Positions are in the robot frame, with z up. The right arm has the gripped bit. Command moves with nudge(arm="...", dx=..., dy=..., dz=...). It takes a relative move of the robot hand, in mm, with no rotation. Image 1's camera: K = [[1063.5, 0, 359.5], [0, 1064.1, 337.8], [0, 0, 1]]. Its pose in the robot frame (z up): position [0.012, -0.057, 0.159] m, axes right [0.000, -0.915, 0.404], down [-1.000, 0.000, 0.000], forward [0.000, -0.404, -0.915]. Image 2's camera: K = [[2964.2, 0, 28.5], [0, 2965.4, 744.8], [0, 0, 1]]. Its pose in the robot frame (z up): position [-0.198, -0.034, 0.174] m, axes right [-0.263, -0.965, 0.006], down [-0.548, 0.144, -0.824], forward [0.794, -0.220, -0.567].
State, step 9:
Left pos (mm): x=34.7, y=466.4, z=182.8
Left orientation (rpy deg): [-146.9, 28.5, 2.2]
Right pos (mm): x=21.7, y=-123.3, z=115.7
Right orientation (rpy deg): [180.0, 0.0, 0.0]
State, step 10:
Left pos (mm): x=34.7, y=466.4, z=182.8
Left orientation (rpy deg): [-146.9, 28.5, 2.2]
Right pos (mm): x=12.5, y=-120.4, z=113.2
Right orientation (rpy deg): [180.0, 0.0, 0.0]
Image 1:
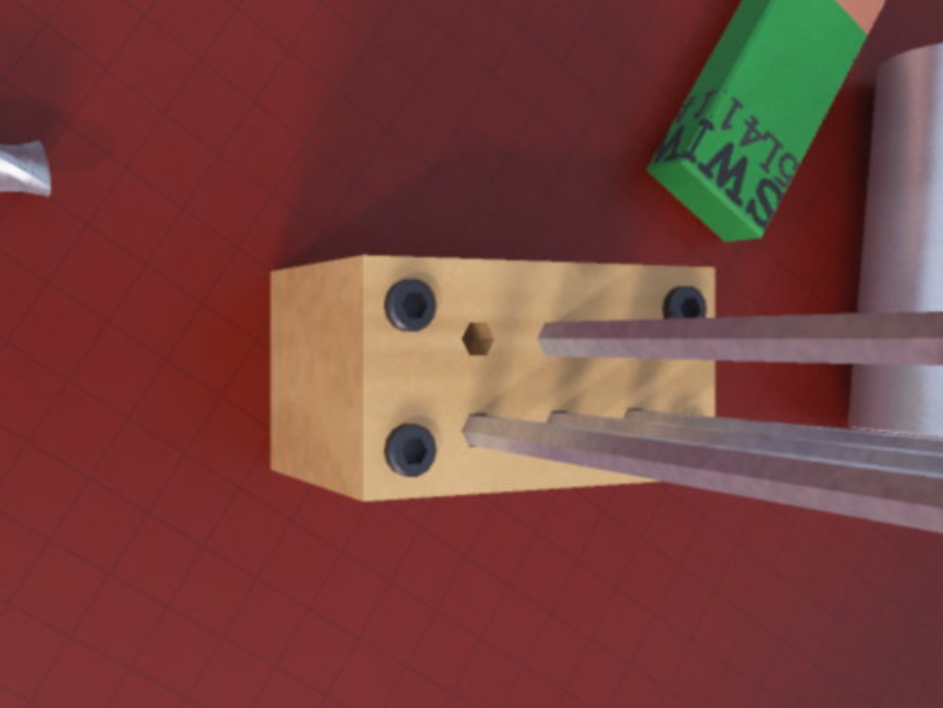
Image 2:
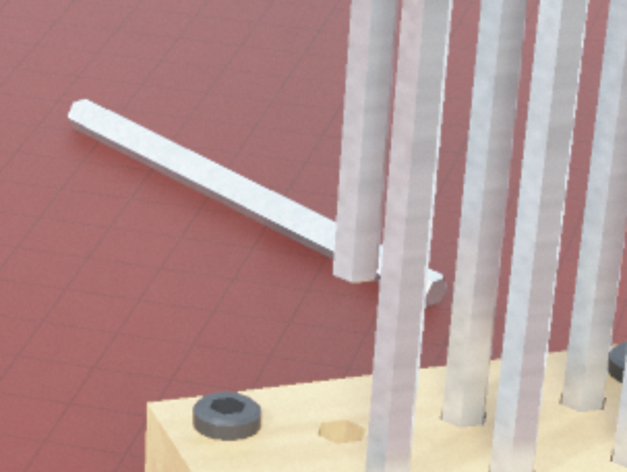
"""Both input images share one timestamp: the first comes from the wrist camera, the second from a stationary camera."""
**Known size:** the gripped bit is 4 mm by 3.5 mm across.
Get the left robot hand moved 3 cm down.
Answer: nudge(arm="left", dx=0.0, dy=0.0, dz=-30.0)
